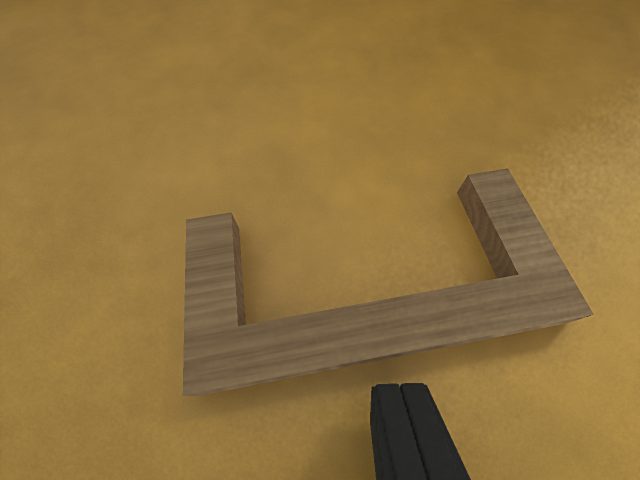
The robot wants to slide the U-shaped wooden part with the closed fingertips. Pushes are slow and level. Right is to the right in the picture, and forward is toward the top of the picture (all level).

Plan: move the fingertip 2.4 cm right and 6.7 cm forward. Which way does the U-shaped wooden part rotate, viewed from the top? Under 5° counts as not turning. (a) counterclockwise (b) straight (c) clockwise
a
